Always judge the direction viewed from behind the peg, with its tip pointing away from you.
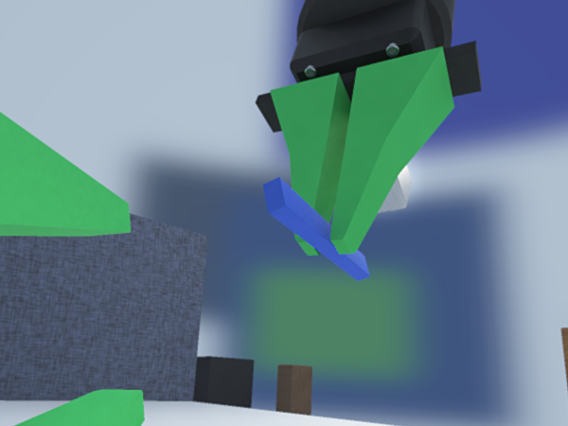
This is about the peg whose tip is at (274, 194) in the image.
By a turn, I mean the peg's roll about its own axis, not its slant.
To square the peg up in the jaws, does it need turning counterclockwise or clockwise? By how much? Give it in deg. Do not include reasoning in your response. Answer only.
19 deg counterclockwise
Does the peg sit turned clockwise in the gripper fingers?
yes
